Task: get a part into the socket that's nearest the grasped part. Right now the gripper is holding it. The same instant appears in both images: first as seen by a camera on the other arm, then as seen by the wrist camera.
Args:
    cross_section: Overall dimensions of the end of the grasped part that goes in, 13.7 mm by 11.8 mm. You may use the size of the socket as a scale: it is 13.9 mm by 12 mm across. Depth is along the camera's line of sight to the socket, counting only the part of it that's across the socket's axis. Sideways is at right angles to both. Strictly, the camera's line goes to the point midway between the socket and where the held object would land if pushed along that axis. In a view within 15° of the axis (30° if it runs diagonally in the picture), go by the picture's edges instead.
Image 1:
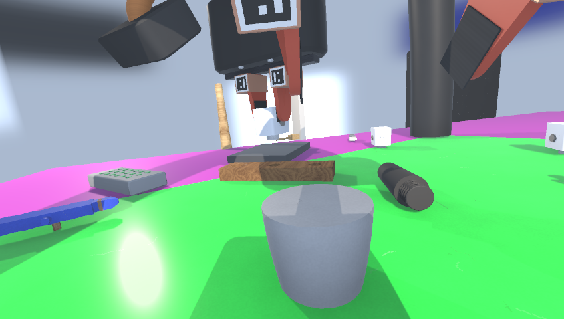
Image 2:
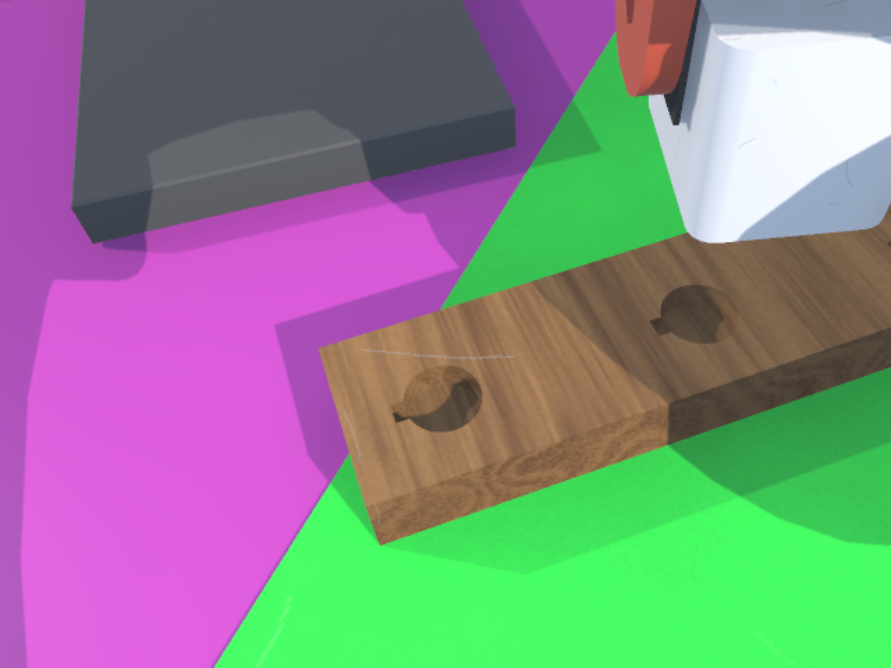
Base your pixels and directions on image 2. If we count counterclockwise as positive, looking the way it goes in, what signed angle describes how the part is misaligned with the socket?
-17°
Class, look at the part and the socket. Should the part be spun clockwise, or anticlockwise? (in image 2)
anticlockwise
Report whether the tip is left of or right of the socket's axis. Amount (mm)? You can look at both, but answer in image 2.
1.9 mm right
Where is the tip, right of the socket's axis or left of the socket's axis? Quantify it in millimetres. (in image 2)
1.9 mm right
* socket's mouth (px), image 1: (274, 165)
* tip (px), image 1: (273, 139)
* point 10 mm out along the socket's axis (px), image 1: (273, 155)
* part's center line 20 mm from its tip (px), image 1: (271, 119)
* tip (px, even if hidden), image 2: (748, 185)
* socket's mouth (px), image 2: (699, 313)
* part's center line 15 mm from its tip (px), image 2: (772, 88)
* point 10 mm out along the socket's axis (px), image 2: (710, 270)
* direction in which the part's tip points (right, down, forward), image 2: [0.10, 0.61, 0.79]
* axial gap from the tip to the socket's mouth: 26.9 mm
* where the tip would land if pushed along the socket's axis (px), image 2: (712, 314)
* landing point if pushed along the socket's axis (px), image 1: (276, 165)
